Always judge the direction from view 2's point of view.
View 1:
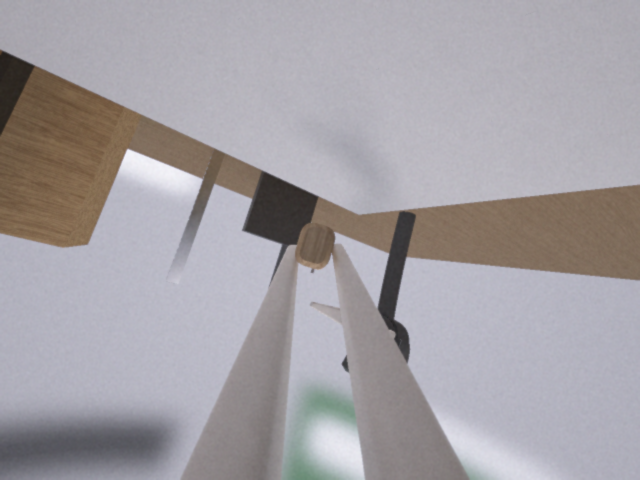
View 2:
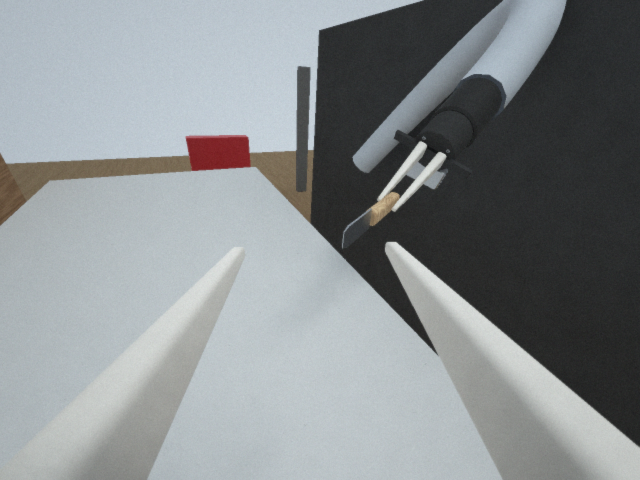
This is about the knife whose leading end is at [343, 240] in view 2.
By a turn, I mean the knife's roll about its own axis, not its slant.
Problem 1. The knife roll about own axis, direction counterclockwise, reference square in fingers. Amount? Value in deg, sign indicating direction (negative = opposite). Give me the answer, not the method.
18

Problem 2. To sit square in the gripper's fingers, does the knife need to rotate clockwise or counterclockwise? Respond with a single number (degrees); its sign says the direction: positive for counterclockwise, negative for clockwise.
-18

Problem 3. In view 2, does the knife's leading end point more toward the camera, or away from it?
toward
